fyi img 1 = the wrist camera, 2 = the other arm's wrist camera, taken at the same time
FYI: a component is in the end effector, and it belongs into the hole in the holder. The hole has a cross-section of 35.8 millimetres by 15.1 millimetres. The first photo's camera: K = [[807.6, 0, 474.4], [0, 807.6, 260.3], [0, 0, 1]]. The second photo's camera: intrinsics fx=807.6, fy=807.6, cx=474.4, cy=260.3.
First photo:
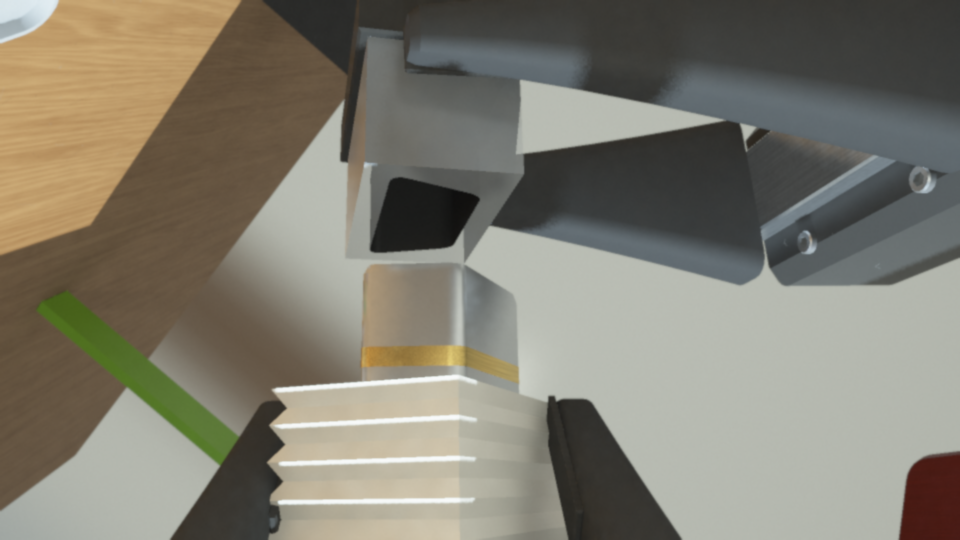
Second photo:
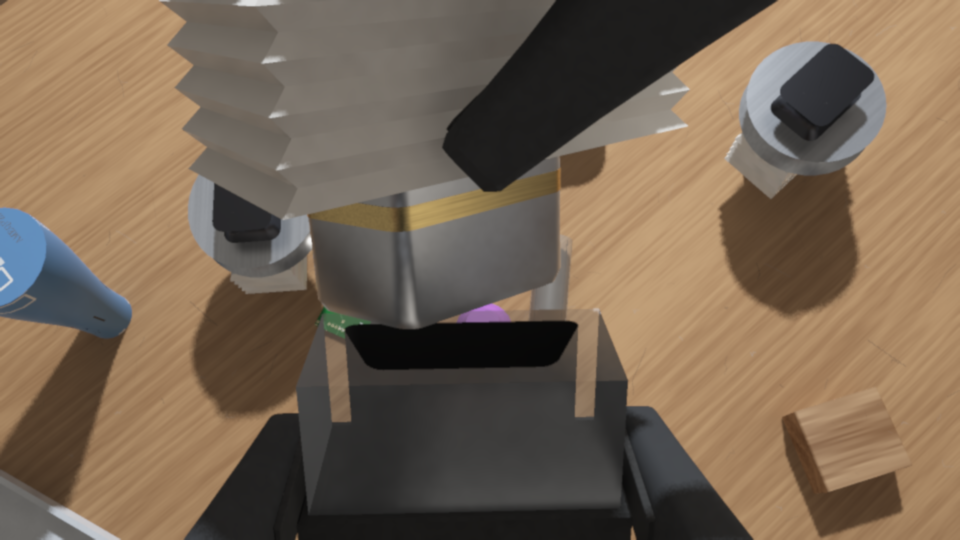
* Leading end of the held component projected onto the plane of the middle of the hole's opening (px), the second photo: (460, 360)
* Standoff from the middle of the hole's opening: 10.9 mm
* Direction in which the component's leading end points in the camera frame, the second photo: [0.04, 0.93, 0.35]
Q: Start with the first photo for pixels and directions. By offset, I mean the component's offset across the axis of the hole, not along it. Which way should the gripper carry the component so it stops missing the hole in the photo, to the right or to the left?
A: It should carry it to the left.
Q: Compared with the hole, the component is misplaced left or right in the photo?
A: Right
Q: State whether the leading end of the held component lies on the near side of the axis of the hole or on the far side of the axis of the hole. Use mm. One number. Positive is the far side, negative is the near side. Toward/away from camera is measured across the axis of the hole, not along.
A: 1.2
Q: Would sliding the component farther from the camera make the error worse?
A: Yes
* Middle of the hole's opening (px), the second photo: (461, 344)
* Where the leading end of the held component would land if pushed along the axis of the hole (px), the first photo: (451, 224)
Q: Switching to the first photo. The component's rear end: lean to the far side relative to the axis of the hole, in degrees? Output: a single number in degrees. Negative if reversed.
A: 2
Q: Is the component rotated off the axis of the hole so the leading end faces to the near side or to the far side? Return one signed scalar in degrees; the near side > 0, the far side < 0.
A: 2
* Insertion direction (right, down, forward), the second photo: [0.01, 0.94, 0.35]
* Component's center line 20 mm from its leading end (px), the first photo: (453, 405)
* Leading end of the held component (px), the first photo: (452, 285)
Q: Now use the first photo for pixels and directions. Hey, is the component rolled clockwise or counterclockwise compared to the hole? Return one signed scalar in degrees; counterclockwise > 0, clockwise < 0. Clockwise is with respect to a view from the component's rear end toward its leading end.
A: 35
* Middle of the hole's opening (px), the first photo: (422, 221)
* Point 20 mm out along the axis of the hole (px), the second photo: (459, 213)
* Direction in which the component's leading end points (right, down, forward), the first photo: [-0.01, -0.96, 0.28]
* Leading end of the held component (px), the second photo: (458, 288)
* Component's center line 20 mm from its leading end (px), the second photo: (450, 143)
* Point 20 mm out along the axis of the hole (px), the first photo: (422, 337)
